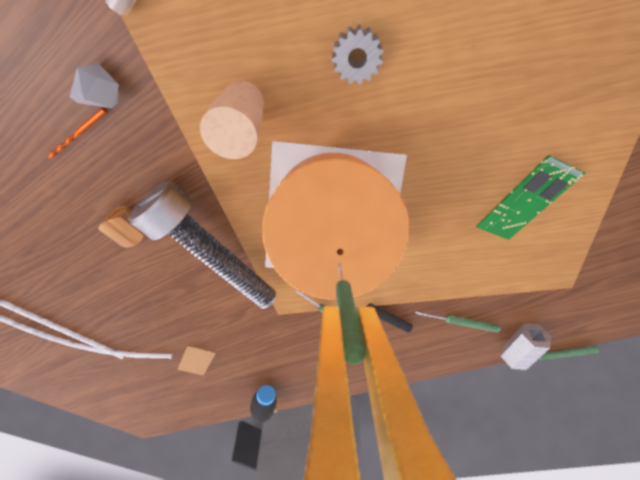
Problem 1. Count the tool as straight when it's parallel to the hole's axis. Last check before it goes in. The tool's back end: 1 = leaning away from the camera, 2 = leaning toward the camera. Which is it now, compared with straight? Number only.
2
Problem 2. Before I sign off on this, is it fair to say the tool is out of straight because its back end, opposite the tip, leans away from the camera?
No
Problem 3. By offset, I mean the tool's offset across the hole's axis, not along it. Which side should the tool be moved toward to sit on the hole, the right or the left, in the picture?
right
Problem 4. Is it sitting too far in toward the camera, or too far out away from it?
Too far out away from it
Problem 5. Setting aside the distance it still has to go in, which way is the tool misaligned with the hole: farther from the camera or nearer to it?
Farther
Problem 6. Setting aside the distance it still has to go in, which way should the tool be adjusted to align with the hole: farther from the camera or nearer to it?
Nearer
